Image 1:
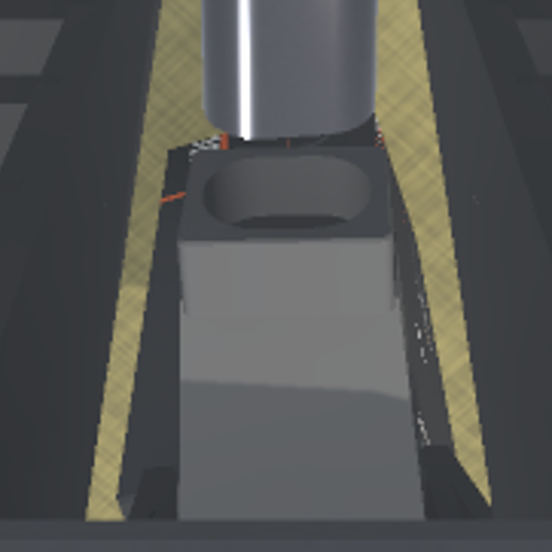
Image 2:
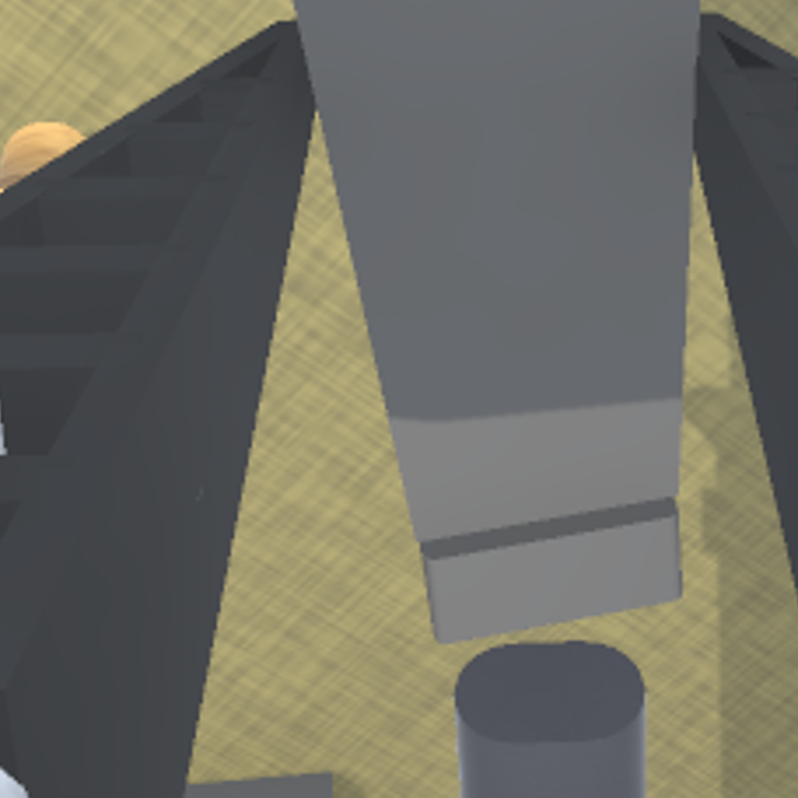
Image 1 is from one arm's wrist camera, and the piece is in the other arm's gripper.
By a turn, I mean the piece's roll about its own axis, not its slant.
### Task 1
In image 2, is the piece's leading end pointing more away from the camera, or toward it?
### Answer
away
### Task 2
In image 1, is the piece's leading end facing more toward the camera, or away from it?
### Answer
toward
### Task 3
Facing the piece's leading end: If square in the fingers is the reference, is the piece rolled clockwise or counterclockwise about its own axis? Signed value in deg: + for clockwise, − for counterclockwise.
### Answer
9
